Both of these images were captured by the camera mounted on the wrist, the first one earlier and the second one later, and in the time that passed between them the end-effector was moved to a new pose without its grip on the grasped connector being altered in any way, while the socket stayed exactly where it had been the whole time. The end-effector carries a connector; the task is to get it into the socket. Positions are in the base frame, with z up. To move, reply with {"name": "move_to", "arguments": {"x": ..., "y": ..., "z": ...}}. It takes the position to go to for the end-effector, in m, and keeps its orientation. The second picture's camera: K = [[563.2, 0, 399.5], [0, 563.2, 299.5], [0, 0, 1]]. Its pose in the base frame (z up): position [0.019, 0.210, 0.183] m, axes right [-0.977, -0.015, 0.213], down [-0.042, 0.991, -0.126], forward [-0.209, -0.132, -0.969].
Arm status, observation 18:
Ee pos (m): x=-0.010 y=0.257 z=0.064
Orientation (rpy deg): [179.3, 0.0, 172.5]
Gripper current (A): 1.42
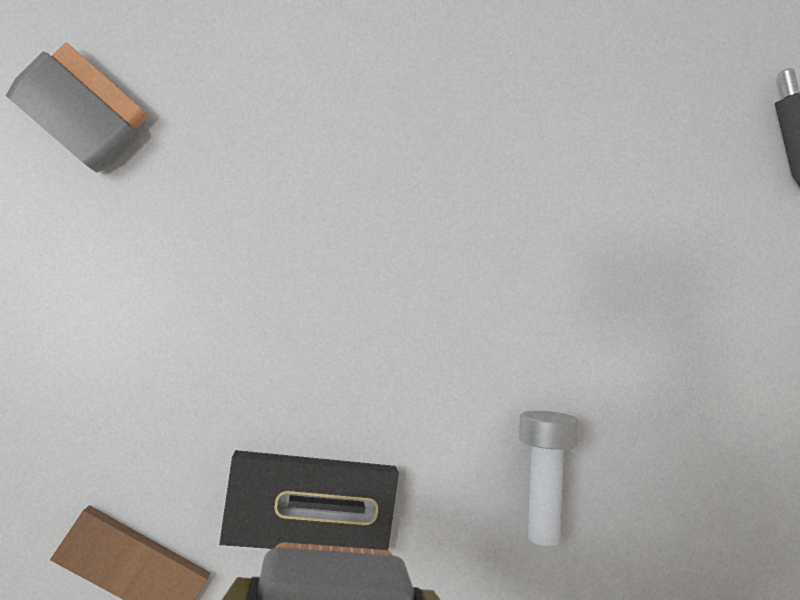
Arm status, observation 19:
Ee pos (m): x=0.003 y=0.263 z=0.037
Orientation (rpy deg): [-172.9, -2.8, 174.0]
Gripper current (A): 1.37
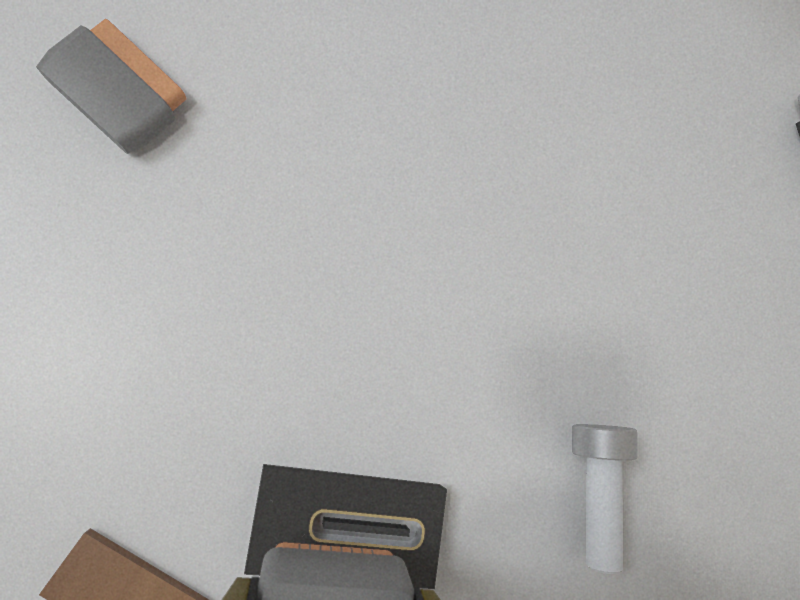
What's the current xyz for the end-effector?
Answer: x=0.003 y=0.263 z=0.037
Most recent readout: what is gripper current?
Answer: 1.37 A
